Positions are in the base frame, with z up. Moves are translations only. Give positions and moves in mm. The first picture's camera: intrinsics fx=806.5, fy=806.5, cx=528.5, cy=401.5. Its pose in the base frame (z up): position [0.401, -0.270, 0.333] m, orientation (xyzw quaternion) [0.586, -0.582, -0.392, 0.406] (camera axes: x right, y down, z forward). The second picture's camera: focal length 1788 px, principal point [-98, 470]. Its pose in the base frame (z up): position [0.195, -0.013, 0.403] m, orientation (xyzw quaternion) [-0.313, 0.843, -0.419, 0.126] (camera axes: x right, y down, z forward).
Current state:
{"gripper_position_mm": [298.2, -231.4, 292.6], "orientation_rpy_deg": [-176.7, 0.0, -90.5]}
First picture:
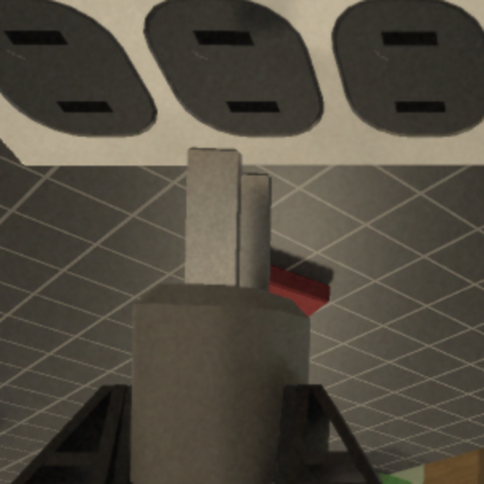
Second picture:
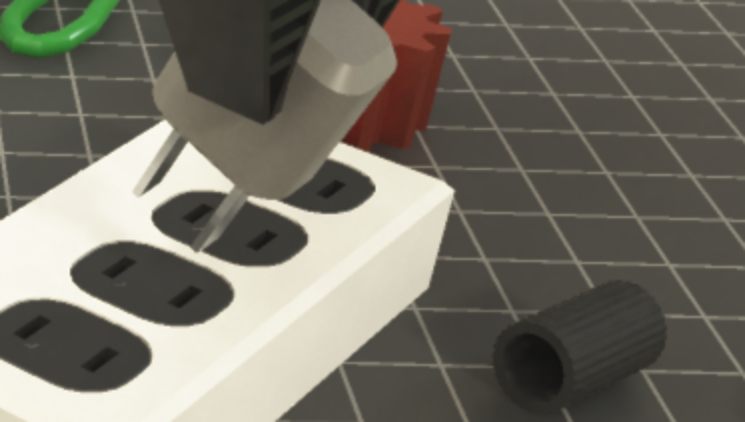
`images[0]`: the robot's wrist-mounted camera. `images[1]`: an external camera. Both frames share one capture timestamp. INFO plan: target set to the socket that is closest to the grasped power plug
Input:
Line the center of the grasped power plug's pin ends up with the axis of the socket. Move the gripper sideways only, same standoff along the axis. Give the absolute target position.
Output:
[300.3, -231.5, 292.6]
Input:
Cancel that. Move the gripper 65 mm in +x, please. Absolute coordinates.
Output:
[363.2, -231.4, 292.6]
